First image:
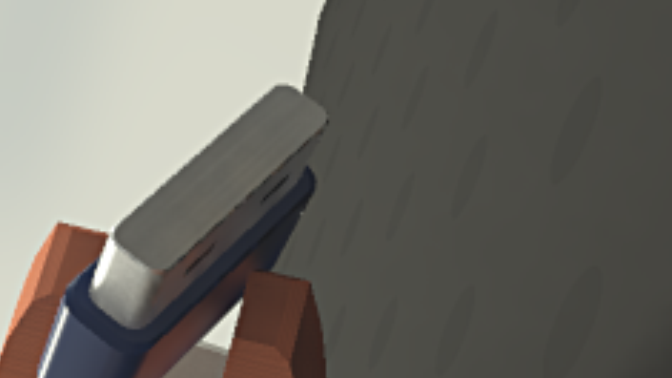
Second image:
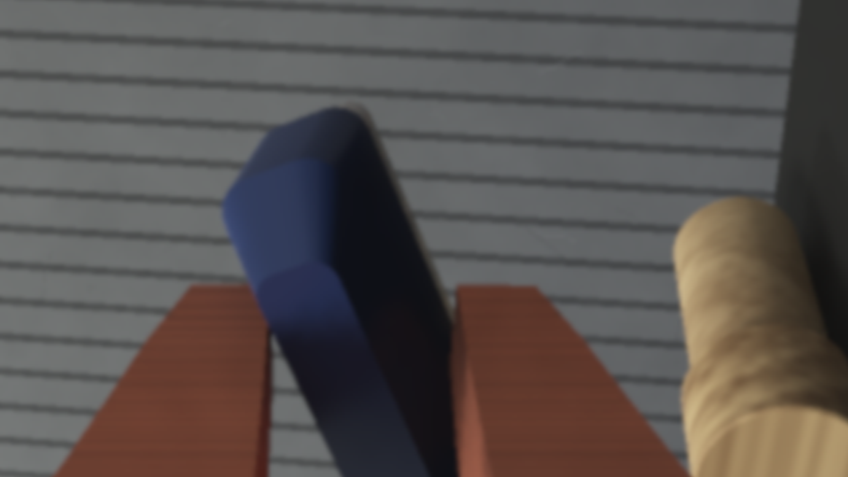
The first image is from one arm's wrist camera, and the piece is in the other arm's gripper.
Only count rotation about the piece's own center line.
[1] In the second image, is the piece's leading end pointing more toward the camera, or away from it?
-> Away
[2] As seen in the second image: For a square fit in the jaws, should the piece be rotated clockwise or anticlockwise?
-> Clockwise
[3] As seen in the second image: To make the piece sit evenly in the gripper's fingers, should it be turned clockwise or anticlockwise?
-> Clockwise
